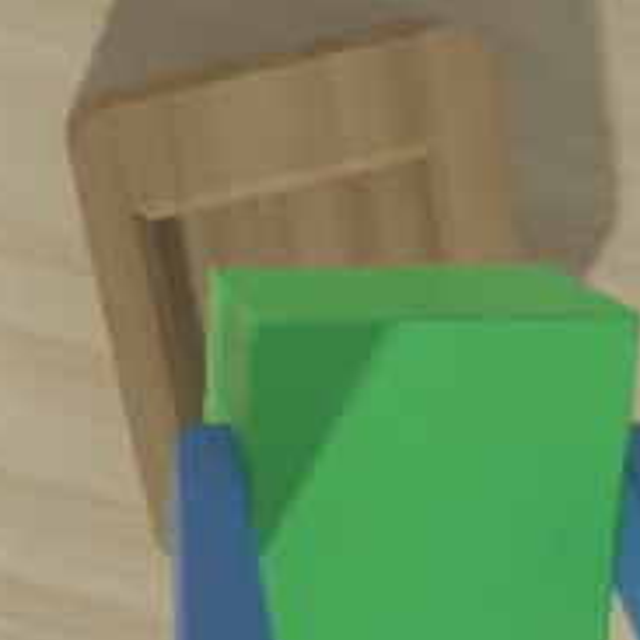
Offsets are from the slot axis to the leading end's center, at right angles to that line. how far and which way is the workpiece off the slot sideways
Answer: 3 mm left
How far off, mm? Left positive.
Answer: 3 mm
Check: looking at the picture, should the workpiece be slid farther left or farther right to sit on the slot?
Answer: Farther right
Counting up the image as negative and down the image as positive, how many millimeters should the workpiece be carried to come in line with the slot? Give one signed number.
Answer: +1 mm
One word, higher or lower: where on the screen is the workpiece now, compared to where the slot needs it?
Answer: higher
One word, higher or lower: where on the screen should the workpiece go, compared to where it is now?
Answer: lower
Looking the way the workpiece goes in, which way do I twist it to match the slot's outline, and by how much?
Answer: Counterclockwise, 13°
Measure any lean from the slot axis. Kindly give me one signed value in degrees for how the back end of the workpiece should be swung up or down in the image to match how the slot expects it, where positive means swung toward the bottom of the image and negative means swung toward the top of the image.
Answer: +2°
